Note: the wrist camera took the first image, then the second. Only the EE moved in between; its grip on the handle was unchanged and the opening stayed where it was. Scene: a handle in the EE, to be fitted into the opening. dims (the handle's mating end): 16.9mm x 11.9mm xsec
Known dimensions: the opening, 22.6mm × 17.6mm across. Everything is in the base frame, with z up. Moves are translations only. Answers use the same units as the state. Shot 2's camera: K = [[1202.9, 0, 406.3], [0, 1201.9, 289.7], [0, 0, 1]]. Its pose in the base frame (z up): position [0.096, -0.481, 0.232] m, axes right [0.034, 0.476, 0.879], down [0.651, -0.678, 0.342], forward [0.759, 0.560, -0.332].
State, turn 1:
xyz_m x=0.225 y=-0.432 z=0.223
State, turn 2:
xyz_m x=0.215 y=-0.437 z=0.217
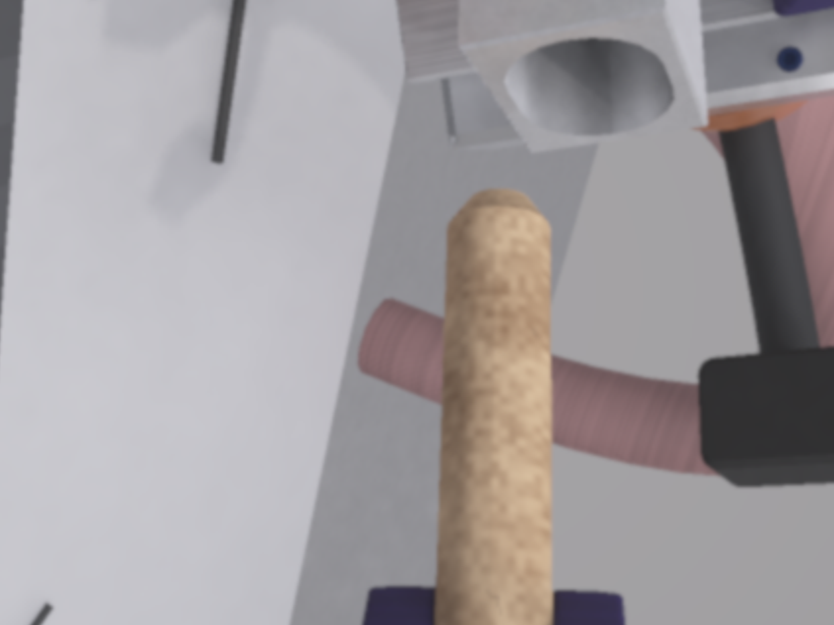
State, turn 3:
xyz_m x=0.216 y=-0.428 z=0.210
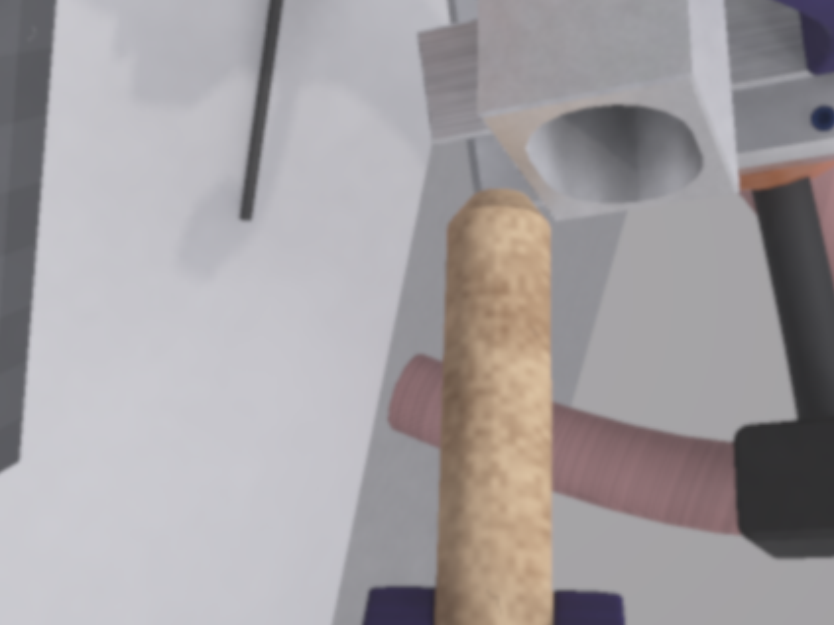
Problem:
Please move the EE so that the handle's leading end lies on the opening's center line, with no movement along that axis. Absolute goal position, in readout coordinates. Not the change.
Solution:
x=0.204 y=-0.426 z=0.223
